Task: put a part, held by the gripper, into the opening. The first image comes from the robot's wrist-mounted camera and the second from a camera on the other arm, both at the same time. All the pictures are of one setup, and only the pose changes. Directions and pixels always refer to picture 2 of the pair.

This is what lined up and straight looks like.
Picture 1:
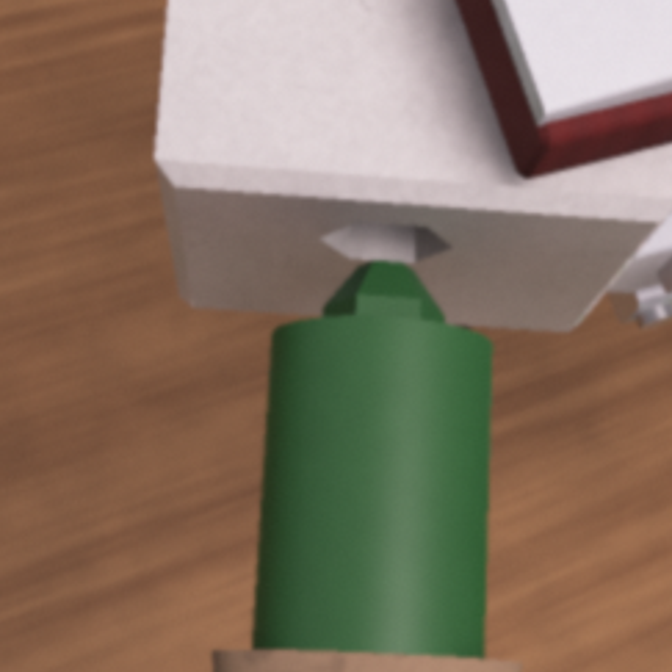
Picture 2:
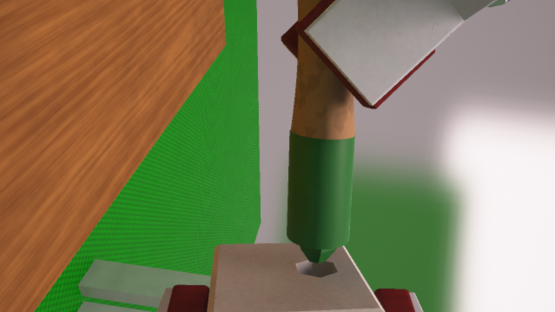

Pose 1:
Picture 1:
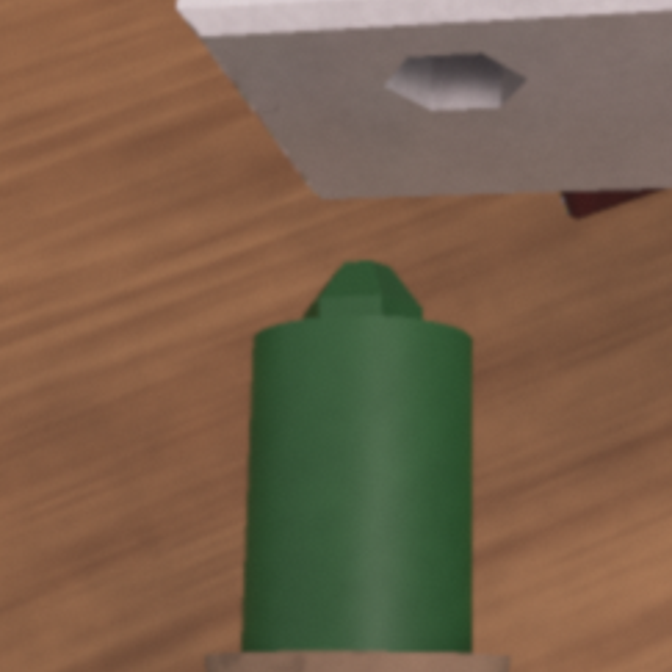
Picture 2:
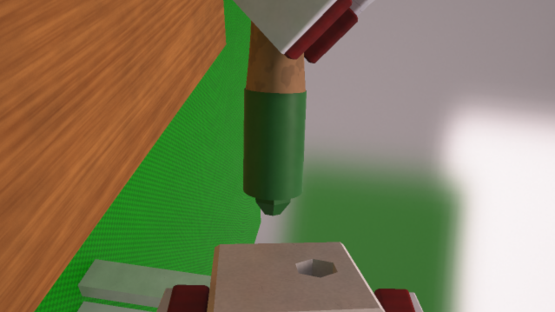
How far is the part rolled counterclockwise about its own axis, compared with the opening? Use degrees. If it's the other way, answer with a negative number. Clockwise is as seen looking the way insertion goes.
-1

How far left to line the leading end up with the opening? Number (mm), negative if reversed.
-10.9

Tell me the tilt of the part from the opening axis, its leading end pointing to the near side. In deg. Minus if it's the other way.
-2

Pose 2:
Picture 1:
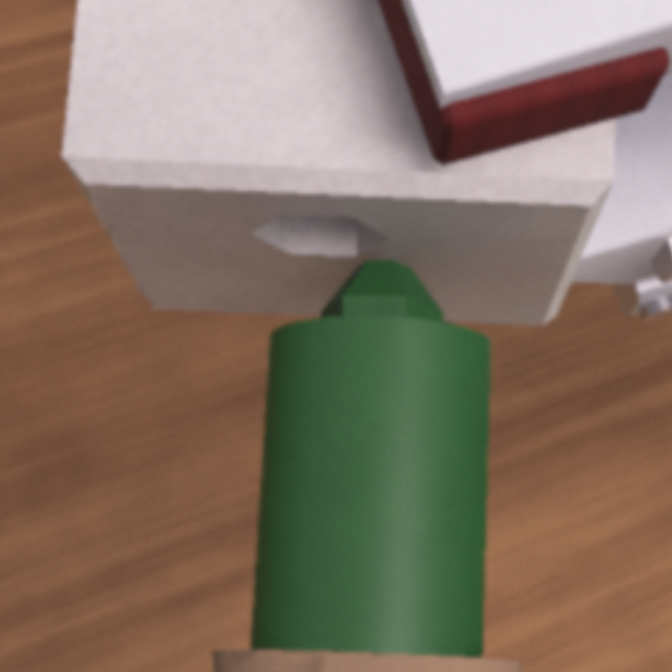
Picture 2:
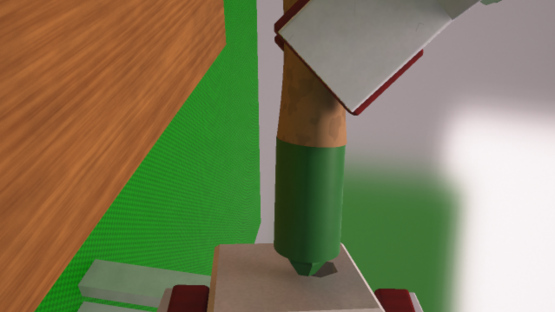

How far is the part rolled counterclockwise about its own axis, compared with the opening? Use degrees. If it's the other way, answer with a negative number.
7

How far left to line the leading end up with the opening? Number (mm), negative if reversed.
-2.4

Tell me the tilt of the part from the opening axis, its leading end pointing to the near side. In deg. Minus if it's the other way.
0

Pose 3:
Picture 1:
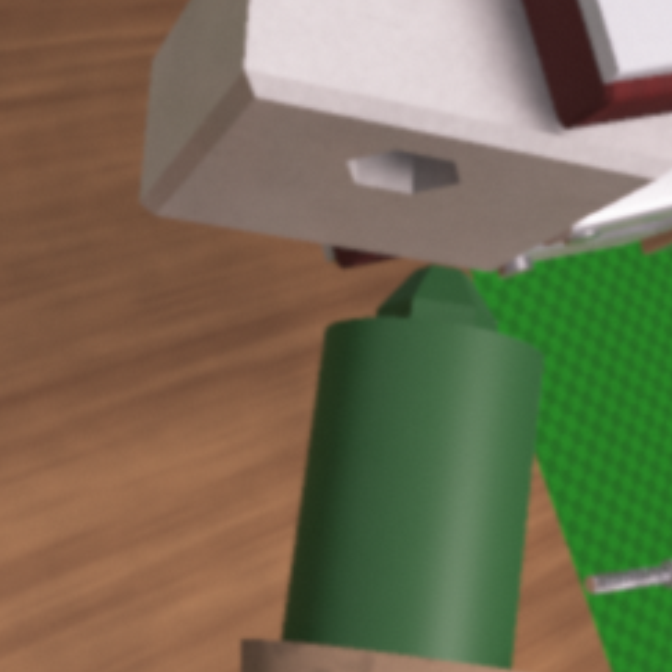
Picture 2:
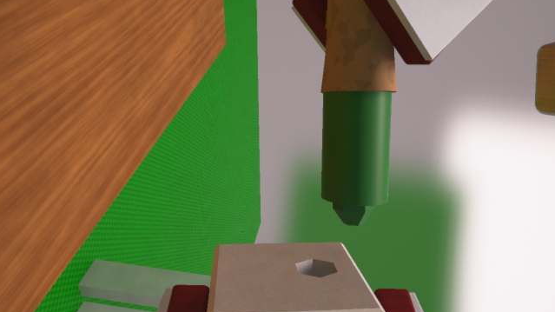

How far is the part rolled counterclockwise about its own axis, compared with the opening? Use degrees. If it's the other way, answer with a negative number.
17

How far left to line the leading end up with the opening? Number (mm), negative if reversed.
7.9

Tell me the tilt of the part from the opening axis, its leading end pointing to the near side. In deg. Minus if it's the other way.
4

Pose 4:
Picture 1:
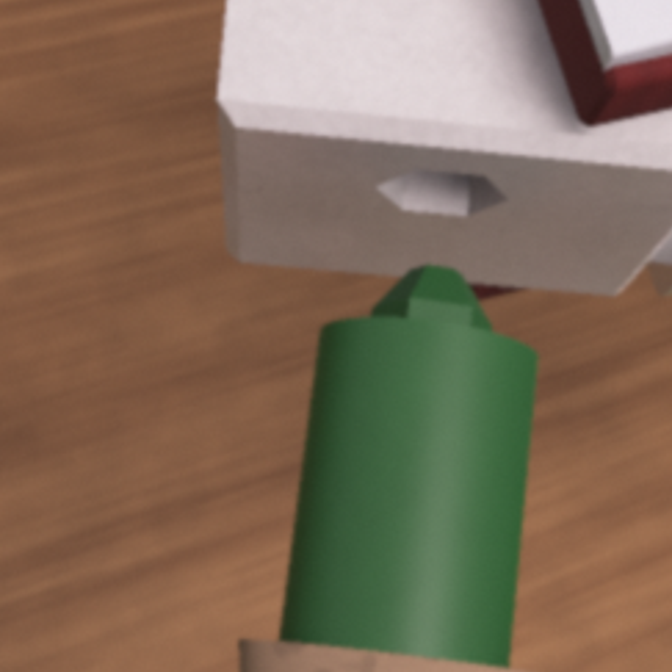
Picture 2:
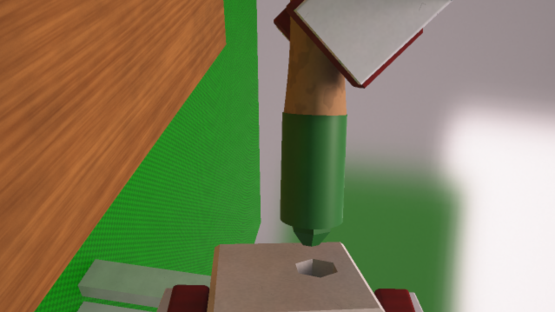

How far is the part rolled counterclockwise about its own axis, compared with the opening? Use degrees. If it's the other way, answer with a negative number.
-2

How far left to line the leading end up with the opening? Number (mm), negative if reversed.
-1.6

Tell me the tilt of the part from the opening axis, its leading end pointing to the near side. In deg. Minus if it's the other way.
3

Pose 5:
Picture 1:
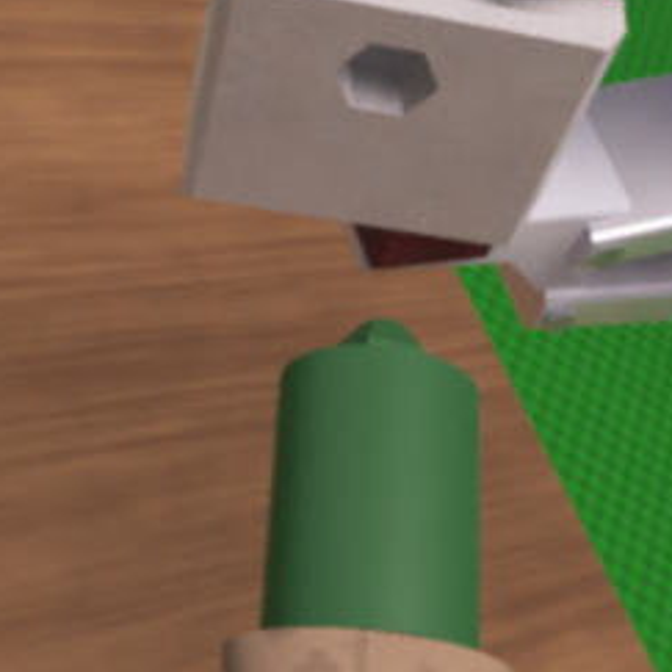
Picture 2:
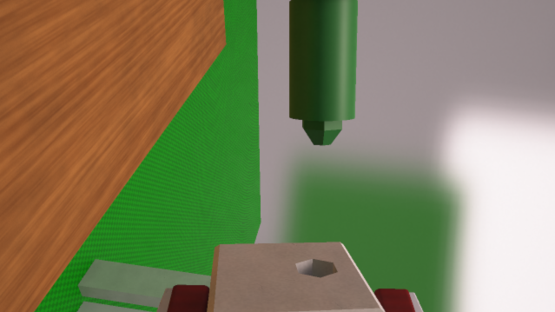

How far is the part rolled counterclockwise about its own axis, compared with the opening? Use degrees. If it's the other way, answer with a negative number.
-4

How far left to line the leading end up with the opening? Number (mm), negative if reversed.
0.0

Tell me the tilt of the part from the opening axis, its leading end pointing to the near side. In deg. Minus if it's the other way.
0
